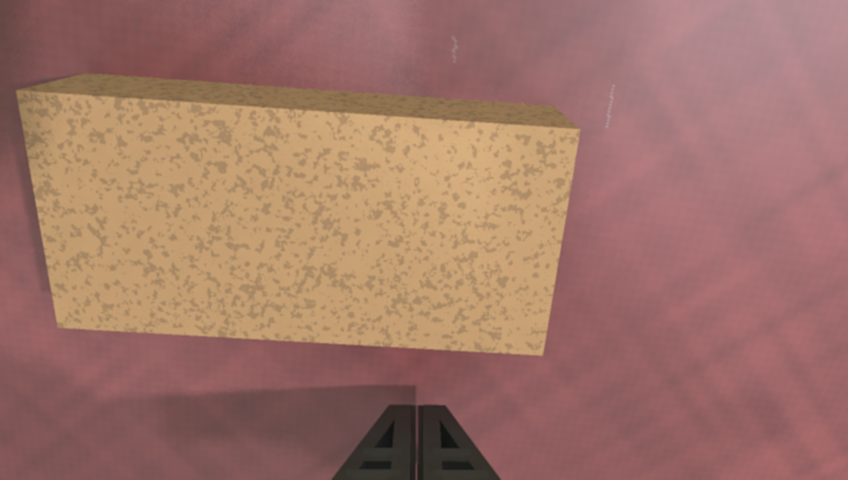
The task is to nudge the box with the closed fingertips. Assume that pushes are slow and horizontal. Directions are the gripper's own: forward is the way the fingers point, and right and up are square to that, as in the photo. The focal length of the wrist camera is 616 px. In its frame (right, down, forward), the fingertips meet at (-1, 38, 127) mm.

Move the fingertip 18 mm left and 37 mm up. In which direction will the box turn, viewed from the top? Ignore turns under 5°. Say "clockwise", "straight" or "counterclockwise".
straight
